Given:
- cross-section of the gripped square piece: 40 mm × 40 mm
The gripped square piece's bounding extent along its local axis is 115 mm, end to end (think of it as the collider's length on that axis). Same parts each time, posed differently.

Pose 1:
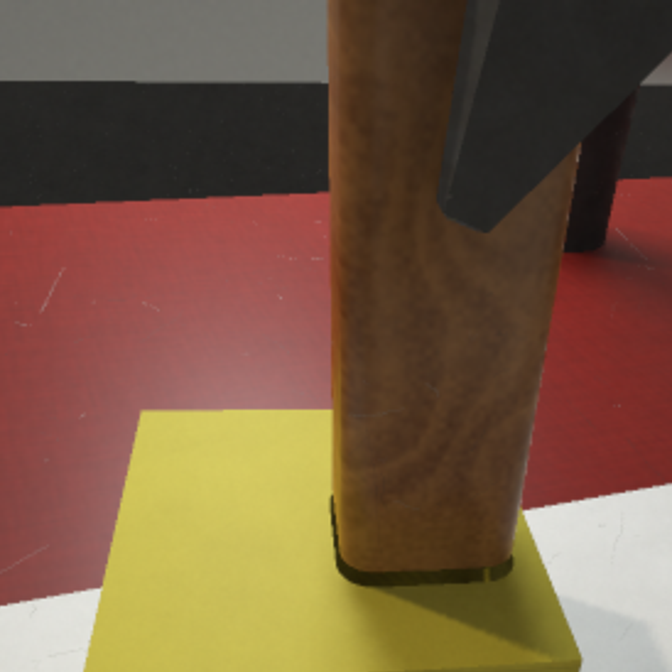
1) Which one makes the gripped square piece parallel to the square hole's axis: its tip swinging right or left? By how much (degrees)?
0°
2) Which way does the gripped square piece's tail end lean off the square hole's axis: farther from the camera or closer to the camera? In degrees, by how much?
0°
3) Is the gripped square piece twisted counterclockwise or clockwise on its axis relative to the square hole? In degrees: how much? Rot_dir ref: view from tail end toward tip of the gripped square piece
0°

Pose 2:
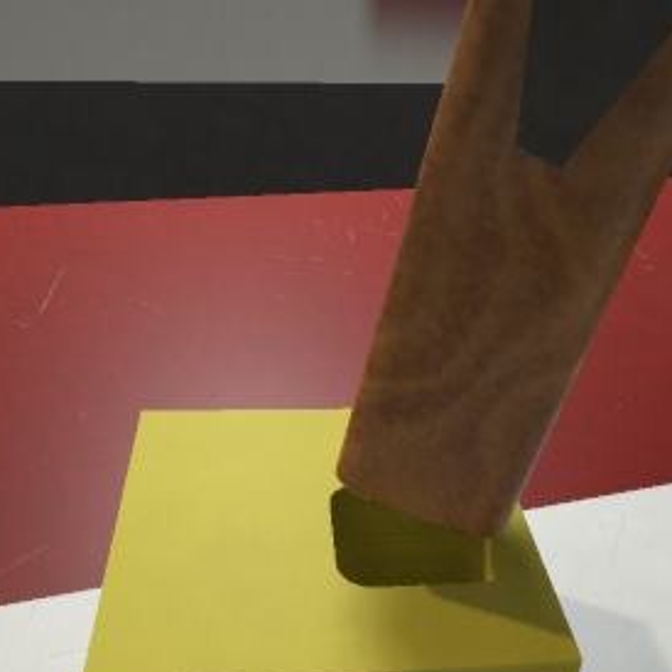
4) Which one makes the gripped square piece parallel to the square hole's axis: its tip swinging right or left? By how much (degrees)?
right, 14°
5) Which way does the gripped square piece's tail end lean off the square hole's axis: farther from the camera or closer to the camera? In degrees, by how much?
farther, 2°
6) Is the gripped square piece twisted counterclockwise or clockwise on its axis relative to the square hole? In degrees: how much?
clockwise, 18°

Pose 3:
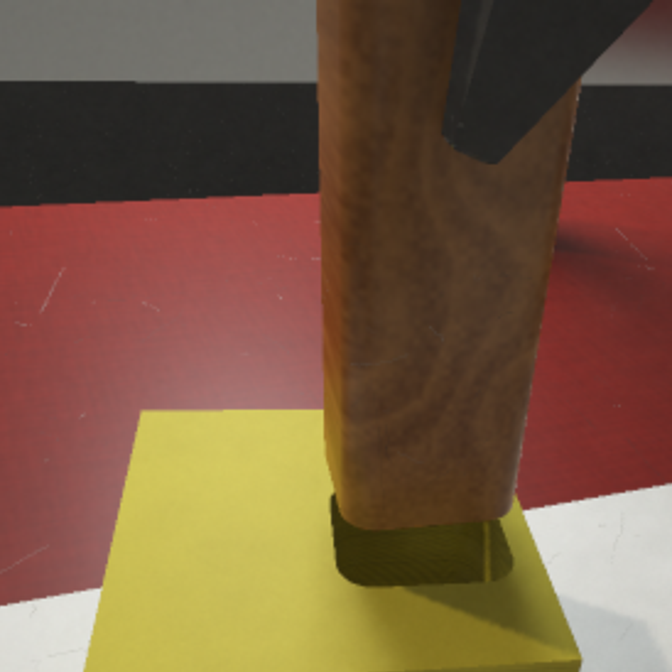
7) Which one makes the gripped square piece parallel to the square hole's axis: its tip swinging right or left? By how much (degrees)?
0°
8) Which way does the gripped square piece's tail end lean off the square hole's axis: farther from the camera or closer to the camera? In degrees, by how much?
0°
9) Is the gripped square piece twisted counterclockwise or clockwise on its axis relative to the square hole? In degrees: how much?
counterclockwise, 5°

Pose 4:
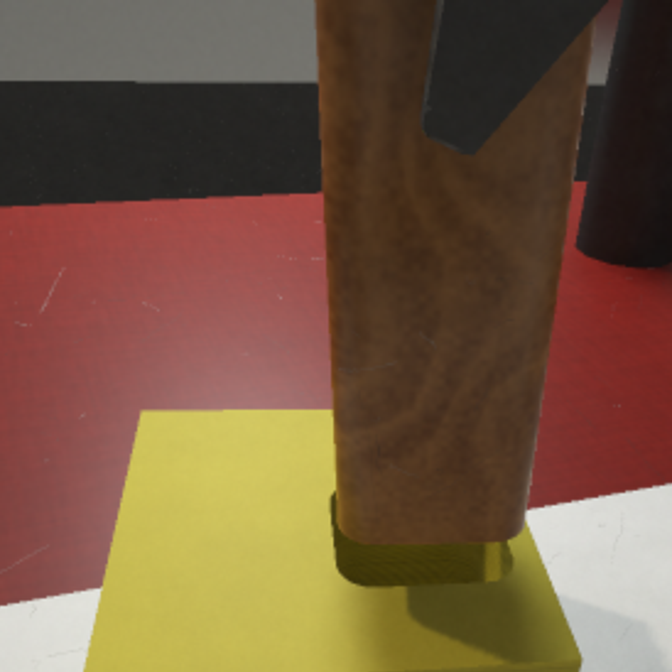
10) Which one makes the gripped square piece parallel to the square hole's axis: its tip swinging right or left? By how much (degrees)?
left, 2°
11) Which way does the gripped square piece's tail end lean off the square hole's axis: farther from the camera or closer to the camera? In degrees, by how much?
closer, 1°
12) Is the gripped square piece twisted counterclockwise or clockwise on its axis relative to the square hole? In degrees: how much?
clockwise, 4°

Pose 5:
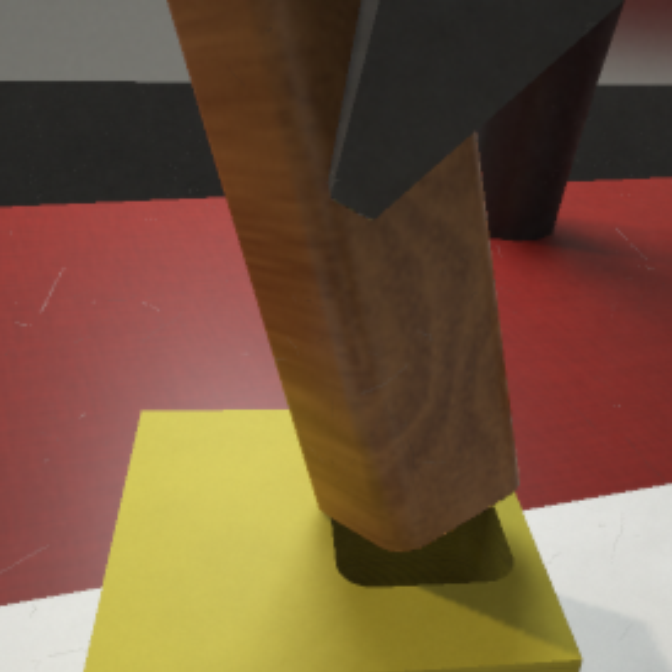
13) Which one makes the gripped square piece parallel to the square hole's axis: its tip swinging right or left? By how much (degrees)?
left, 14°
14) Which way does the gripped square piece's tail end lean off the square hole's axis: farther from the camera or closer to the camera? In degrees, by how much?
farther, 4°
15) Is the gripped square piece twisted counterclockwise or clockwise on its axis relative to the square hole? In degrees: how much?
counterclockwise, 30°

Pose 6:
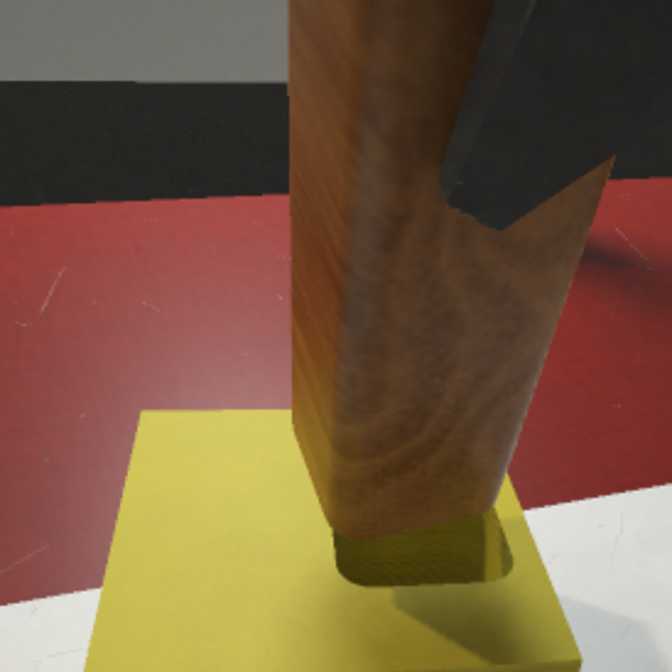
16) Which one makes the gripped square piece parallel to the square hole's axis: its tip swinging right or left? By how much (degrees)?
right, 4°
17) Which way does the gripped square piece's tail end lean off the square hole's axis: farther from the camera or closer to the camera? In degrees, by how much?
closer, 19°
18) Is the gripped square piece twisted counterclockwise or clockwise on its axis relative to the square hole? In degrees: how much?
counterclockwise, 13°

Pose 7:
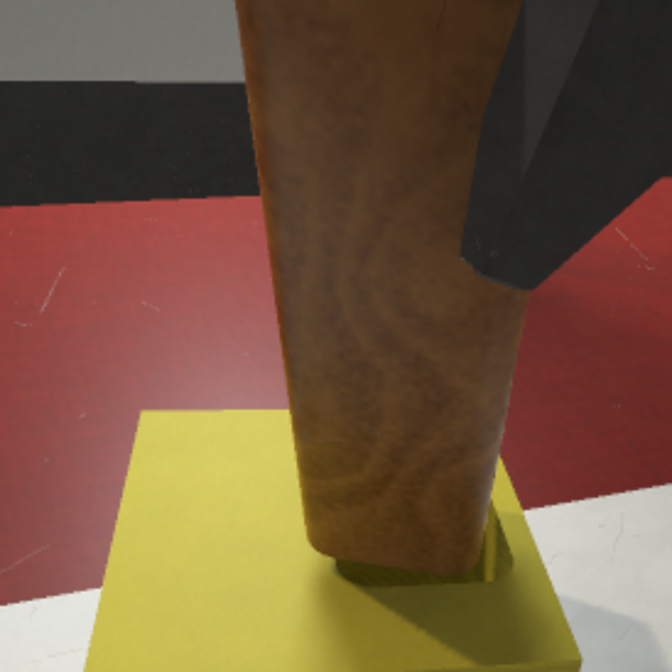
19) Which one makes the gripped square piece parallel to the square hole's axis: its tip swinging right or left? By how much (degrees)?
0°
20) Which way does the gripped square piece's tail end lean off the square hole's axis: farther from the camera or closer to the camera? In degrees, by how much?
closer, 18°
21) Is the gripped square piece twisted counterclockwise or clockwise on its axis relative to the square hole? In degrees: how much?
clockwise, 16°

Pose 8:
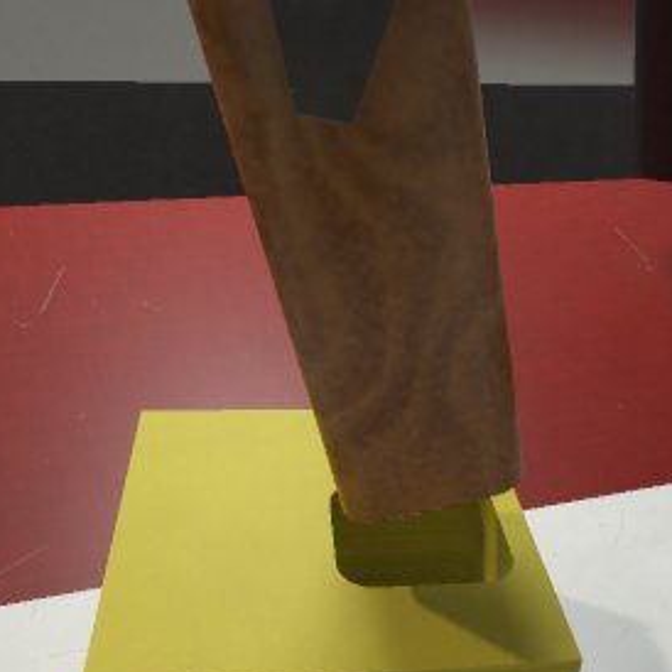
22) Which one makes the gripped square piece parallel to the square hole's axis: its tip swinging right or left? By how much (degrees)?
left, 14°
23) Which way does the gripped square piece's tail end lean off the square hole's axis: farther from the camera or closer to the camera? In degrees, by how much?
closer, 3°
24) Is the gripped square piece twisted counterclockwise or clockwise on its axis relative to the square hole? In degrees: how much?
clockwise, 1°
